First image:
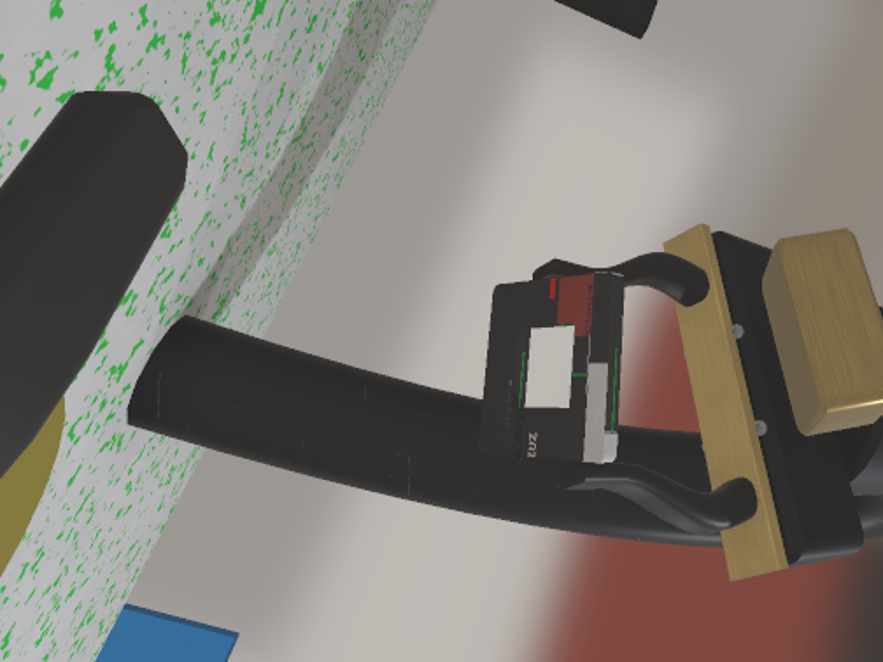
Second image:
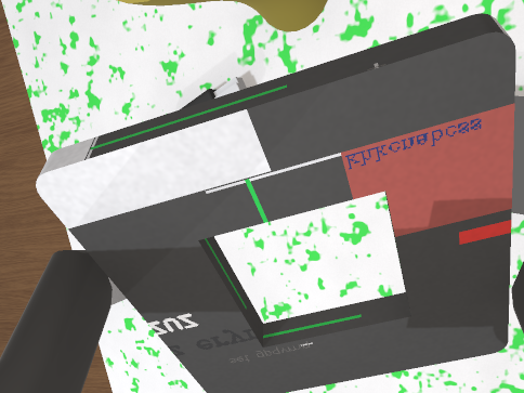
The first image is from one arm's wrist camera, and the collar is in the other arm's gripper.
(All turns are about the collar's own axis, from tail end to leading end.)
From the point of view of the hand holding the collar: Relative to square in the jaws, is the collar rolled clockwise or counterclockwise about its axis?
Counterclockwise
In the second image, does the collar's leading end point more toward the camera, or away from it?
Away
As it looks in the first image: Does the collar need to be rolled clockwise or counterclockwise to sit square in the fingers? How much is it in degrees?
Counterclockwise, 17°
